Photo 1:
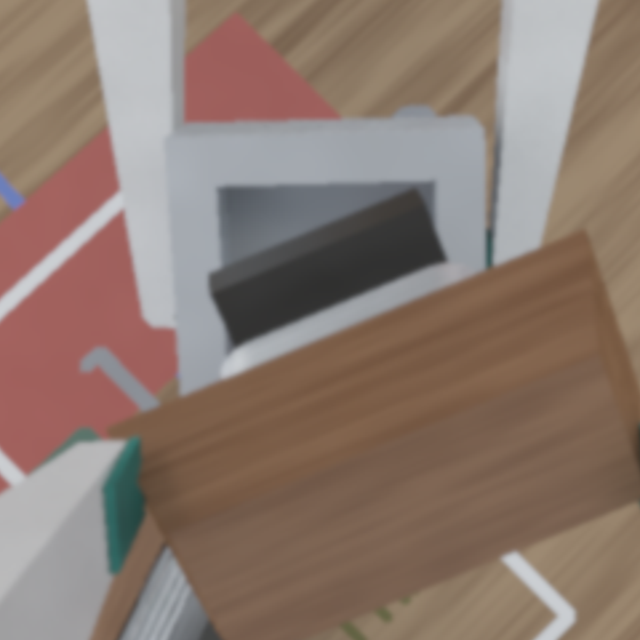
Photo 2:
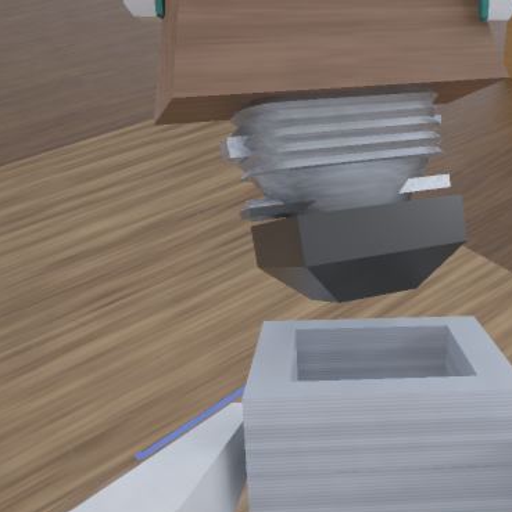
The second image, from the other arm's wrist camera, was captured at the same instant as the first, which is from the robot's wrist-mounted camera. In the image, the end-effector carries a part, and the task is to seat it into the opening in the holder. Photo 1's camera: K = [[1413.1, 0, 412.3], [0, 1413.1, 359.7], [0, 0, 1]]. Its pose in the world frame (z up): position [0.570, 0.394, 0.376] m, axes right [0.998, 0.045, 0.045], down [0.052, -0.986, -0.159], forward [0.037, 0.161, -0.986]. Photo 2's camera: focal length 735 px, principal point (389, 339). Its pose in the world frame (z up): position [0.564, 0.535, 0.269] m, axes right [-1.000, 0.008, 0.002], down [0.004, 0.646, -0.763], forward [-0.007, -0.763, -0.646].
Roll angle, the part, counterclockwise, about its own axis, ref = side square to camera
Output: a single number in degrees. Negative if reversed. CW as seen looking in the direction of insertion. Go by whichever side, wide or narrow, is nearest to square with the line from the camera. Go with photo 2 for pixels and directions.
22
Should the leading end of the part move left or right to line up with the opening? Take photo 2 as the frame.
right
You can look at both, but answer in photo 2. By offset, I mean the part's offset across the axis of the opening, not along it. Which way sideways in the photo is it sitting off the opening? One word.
left
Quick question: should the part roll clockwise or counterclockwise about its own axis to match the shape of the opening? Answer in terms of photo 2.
clockwise
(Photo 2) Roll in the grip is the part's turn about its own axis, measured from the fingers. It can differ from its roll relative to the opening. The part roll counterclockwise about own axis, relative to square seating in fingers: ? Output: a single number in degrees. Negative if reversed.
20
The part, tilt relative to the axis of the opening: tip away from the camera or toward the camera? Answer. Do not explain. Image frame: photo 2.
toward
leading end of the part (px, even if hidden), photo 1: (347, 307)
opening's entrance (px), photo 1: (330, 291)
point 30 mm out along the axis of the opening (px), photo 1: (322, 340)
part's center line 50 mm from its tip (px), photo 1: (402, 478)
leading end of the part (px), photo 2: (362, 294)
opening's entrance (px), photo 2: (377, 350)
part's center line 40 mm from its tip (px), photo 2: (327, 59)
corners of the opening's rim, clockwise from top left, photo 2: (295, 329), (447, 325), (477, 375), (289, 381)
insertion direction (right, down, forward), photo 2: [0.00, 0.96, 0.29]
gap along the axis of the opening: 10.3 mm
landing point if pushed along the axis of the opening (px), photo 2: (363, 350)
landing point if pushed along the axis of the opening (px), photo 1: (349, 291)
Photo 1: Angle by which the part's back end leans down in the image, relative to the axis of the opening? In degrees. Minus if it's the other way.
8
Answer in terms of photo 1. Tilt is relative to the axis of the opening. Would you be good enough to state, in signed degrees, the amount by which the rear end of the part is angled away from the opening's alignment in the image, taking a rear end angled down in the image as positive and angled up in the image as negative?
+8°
